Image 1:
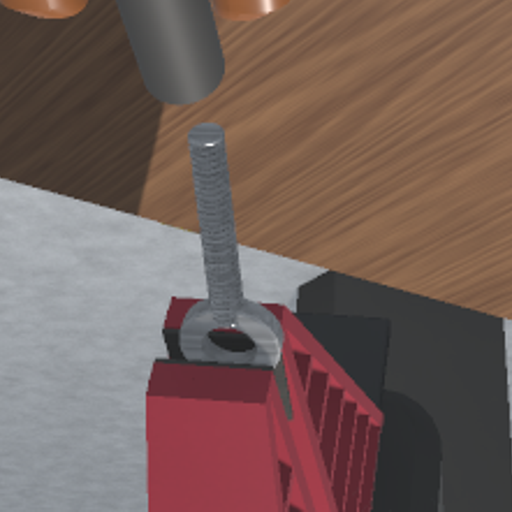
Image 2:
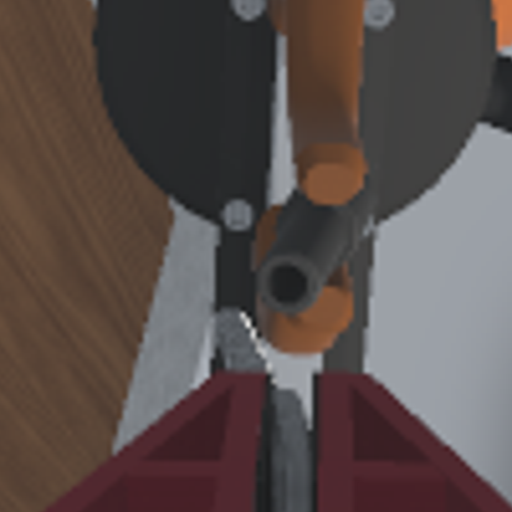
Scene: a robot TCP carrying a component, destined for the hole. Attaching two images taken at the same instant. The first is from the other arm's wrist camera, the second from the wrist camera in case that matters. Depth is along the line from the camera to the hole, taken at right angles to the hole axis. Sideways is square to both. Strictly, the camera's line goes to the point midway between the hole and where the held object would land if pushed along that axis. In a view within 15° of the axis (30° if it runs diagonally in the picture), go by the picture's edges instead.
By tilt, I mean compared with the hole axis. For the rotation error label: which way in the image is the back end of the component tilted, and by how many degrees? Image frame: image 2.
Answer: Right, 19.8°
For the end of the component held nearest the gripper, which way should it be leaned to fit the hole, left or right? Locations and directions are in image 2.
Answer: left
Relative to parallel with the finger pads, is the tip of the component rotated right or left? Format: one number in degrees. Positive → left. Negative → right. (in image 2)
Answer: 12.6
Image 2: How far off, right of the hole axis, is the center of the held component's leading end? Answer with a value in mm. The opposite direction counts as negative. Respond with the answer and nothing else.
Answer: -3.2
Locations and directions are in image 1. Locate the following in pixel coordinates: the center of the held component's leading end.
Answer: (205, 132)
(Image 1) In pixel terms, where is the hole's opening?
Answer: (184, 72)
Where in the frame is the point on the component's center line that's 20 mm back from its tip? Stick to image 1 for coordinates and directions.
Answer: (222, 271)
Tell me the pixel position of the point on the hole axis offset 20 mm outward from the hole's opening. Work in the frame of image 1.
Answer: (215, 173)
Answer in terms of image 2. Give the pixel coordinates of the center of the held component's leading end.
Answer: (229, 324)
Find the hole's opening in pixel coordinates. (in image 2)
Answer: (287, 284)
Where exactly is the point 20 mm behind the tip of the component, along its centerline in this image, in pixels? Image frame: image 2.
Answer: (263, 405)
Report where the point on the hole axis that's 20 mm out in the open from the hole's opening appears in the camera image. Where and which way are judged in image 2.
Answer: (251, 347)
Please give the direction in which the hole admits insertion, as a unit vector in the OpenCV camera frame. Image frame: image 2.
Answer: [0.15, -0.41, 0.90]
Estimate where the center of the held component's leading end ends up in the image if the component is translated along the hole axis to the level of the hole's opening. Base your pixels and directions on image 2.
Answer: (261, 273)
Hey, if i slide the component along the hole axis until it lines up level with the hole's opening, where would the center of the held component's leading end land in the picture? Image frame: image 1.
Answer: (179, 45)
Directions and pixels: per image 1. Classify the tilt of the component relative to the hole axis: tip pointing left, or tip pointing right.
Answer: Right
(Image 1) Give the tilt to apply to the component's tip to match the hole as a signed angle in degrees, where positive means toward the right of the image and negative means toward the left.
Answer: -7.3°
